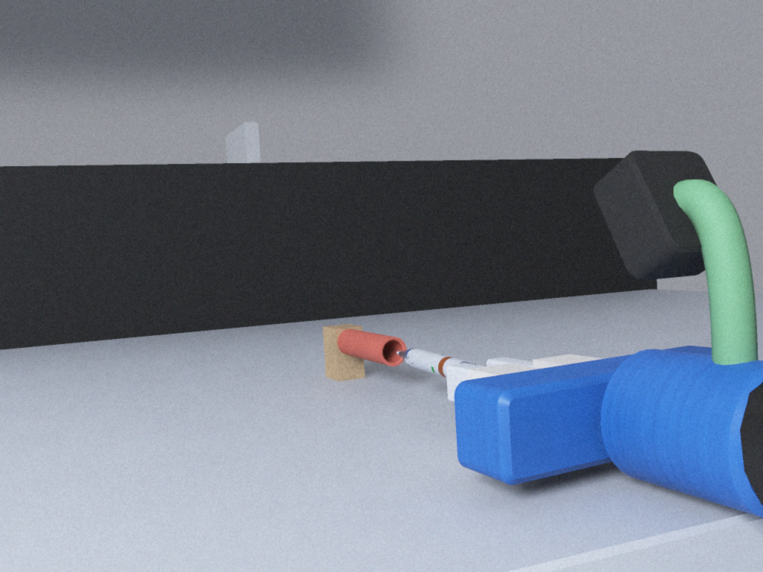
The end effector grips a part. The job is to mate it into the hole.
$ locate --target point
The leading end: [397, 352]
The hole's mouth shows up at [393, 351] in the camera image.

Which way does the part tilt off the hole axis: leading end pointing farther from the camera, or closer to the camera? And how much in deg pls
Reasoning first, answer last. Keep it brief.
If it were straight, the part would be seen about 27° from end-on
It's seen about 24° from end-on
Its rear end leans 27 - 24 = 3° closer to the camera, so its leading end points farther from the camera
Answer: 3° farther
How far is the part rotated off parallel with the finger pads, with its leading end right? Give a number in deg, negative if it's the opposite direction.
6
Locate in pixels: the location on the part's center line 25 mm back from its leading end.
[413, 357]
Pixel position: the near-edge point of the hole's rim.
[383, 349]
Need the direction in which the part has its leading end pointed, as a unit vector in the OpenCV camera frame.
[-0.37, -0.03, 0.93]
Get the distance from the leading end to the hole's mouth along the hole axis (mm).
3.9
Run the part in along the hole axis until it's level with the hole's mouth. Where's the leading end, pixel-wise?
[394, 351]
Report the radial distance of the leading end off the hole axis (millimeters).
0.6
